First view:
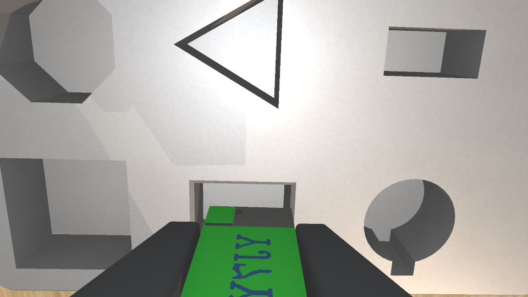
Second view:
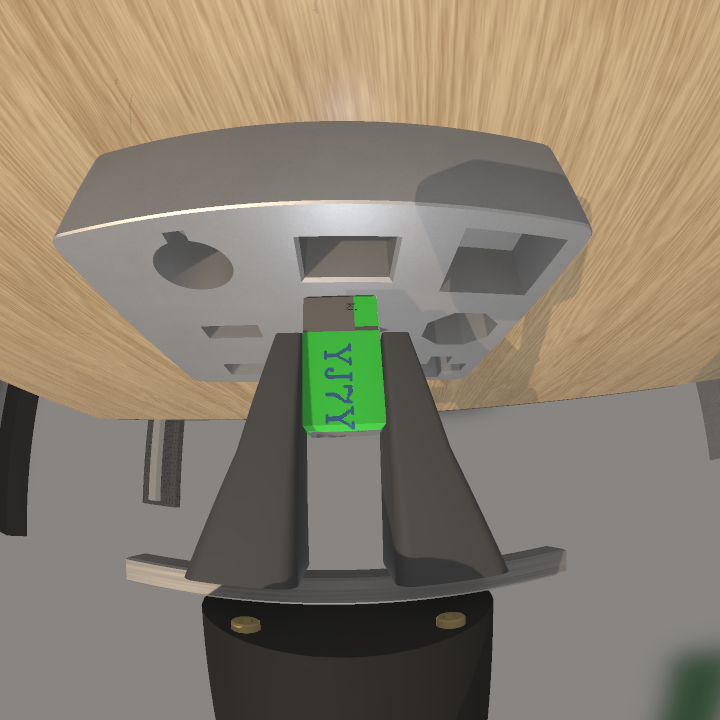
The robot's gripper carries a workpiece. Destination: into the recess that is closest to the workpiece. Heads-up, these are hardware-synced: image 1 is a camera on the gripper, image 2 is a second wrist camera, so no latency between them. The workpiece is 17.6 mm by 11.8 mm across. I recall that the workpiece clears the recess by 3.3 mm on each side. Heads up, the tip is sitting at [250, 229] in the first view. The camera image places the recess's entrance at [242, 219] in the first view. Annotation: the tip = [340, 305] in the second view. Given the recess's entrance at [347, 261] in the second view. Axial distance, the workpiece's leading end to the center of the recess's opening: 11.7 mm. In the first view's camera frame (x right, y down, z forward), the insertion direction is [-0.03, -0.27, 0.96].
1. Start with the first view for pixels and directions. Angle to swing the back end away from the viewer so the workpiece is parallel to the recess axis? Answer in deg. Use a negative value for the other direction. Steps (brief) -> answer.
If it were straight, the workpiece would be seen about 27° from end-on
It's seen about 27° from end-on
Its back end leans 27 - 27 = 0°
Answer: 0

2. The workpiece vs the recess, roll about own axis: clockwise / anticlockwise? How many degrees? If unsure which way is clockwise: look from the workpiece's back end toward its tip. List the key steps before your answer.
Across its tip, its midline runs from [214, 228] to [285, 230]
Matched to the recess, that would run from [214, 228] to [285, 230]
So it's rolled about 0°
Answer: 0°

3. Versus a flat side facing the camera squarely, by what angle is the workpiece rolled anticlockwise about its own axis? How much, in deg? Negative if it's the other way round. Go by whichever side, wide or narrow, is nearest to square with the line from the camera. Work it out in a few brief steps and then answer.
Across its tip, its midline runs from [214, 228] to [285, 230]
Square to the camera, that would run from [214, 227] to [285, 231]
So it's rolled about 2° anticlockwise
Answer: 2

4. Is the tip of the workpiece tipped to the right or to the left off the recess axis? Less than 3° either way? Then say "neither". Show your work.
Tip at [250, 229]
20 mm back along its center line: [246, 284]
If it were straight, that would be at [249, 284]
The difference has a component of 2.9 px to the left
At about 5.84 px/mm, that's 2.9 / 5.84 = 0.5 mm
Its back end leans asin(0.5 / 20) = 1° that way, so its tip points to the right
Answer: neither

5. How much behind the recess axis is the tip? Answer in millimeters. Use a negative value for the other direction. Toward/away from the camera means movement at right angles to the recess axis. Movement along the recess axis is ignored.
-3.3

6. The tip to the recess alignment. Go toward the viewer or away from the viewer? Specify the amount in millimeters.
away, 3.3 mm
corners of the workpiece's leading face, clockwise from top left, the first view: [214, 208], [286, 210], [284, 250], [214, 248]
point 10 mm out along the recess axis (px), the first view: [241, 238]
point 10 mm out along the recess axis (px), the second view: [347, 293]
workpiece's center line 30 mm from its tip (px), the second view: [344, 422]
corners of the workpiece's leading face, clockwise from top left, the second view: [307, 296], [372, 294], [369, 313], [310, 315]
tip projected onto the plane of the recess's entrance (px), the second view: [340, 268]
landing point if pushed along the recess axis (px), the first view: [250, 207]

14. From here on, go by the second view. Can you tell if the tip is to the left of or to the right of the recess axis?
left
